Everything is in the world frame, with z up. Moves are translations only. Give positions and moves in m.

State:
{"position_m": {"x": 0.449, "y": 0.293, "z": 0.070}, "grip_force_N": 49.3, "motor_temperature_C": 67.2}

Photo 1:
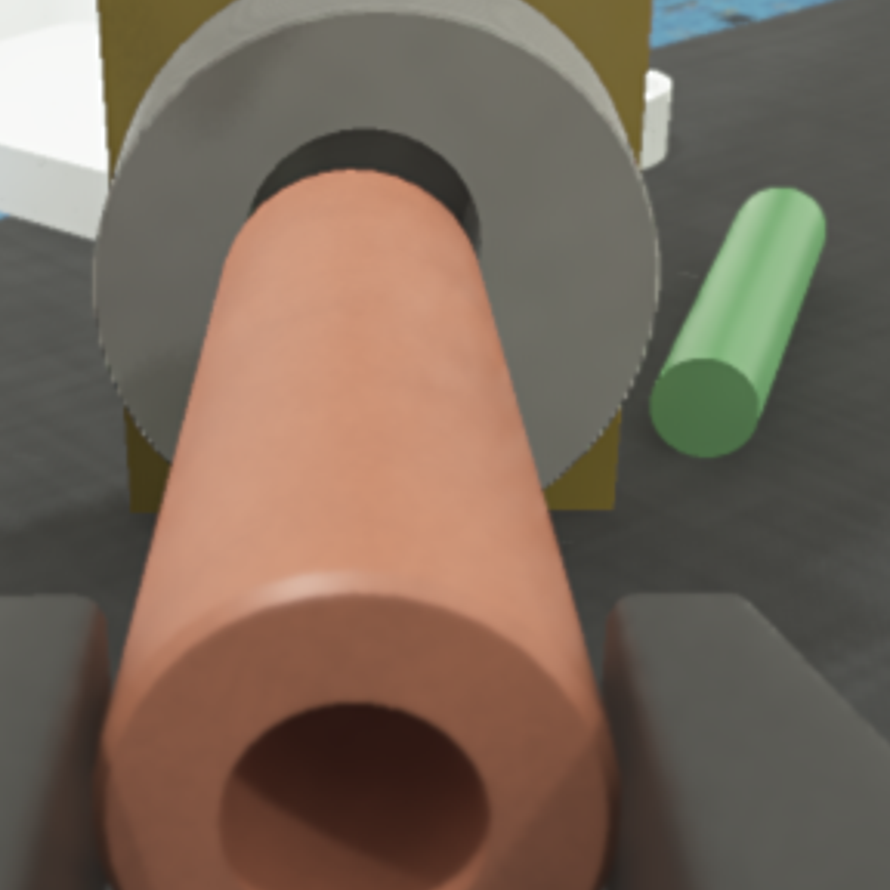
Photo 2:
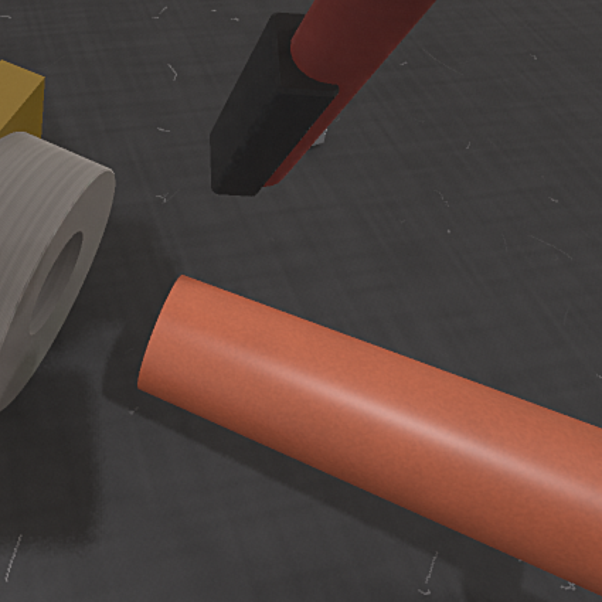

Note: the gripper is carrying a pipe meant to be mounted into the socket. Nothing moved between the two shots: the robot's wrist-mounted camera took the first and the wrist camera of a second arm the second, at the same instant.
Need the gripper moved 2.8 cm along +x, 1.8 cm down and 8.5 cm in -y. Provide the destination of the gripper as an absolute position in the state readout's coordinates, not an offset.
{"x": 0.477, "y": 0.208, "z": 0.052}

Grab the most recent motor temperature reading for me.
67.2 C
